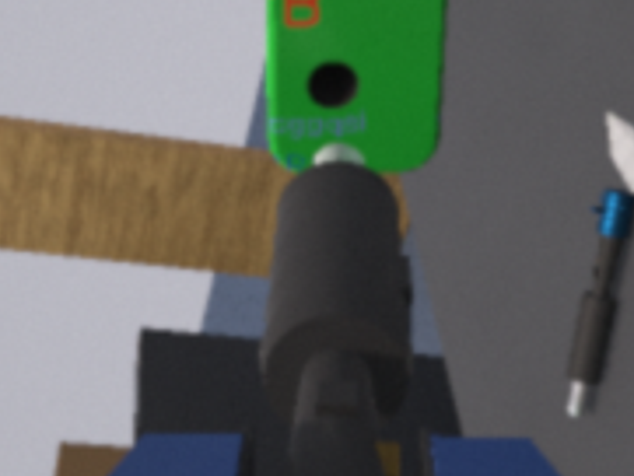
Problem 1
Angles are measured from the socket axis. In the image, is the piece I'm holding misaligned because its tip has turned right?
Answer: Yes
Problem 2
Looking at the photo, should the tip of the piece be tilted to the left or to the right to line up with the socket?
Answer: To the left.
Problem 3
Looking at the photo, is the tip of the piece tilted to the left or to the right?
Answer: To the right.
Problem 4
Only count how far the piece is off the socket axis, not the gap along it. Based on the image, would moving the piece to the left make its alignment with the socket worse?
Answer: Yes
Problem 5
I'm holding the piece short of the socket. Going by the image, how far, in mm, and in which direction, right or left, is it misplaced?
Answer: 0.7 mm, left
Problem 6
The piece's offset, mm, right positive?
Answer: -0.7 mm
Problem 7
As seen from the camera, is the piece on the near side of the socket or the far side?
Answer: far
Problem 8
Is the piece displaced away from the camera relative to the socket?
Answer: Yes
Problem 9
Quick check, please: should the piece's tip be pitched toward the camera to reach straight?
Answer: Yes
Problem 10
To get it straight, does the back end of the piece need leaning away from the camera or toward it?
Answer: Away from the camera
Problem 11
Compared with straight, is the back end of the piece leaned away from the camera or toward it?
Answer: Toward the camera
